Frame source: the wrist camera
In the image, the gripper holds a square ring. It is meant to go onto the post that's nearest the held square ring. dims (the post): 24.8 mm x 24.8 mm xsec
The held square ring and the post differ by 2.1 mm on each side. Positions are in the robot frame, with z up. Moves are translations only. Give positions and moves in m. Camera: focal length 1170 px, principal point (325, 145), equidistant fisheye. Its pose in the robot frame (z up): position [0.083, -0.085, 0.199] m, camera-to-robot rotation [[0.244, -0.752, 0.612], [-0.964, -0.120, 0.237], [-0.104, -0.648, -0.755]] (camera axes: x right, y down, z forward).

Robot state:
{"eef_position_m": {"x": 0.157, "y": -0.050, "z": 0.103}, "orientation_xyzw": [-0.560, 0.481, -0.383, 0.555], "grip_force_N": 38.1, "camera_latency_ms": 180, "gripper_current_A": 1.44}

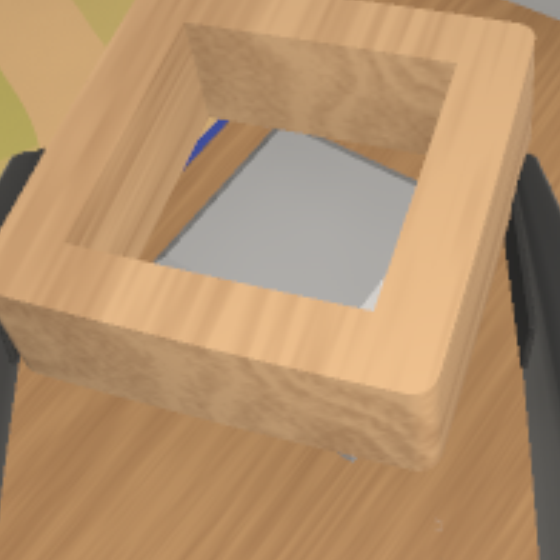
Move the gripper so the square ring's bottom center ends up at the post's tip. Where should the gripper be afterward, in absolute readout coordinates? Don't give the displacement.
{"x": 0.159, "y": -0.051, "z": 0.103}
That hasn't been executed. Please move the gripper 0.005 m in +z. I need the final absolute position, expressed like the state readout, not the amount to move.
{"x": 0.157, "y": -0.050, "z": 0.108}
